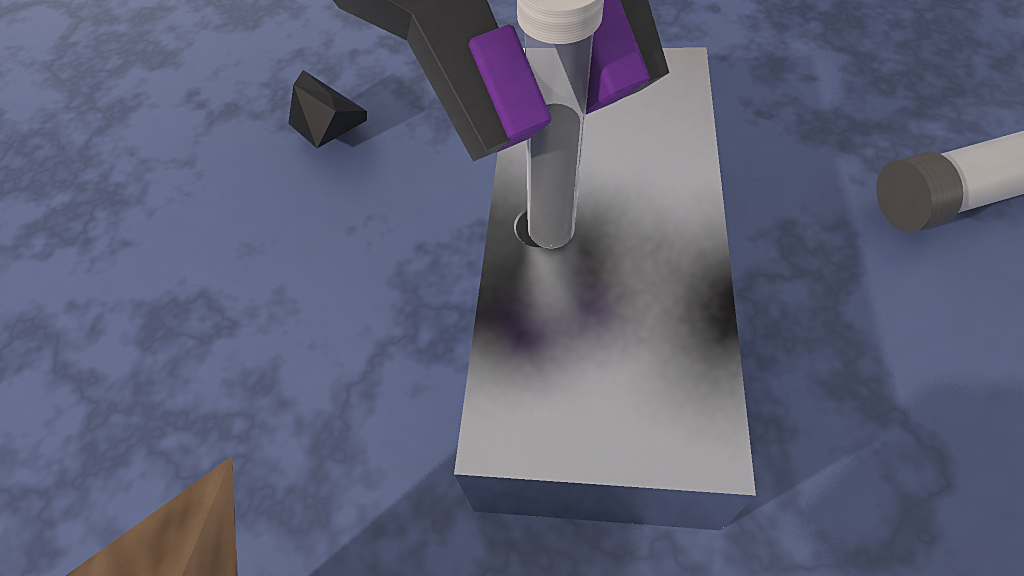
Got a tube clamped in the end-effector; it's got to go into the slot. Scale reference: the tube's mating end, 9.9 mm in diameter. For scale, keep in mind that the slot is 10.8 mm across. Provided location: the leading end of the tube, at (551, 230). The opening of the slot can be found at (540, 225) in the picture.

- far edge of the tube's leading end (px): (550, 213)
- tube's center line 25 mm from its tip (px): (554, 152)
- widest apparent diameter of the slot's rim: 50 px
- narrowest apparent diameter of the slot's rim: 40 px
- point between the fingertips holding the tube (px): (569, 118)
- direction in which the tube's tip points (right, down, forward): [0.03, 0.49, 0.87]
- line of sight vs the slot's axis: 38 degrees

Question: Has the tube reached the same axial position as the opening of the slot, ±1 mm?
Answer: yes
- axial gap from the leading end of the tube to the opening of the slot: 0.4 mm
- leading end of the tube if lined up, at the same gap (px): (540, 224)
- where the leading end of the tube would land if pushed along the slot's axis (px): (551, 232)

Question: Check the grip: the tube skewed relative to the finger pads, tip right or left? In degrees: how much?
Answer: 1 degree left

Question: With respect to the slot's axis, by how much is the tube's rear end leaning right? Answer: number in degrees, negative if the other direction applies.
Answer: 2

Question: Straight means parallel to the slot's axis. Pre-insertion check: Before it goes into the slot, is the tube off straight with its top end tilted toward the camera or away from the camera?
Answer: Its top end is tilted 3° toward the camera.

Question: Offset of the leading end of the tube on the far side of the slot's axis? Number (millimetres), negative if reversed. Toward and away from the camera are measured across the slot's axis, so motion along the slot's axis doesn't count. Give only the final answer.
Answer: -1.8

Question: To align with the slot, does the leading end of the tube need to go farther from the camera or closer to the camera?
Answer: farther

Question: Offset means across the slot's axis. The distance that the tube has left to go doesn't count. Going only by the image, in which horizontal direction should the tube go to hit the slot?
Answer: Leftward

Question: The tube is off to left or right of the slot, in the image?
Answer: Right
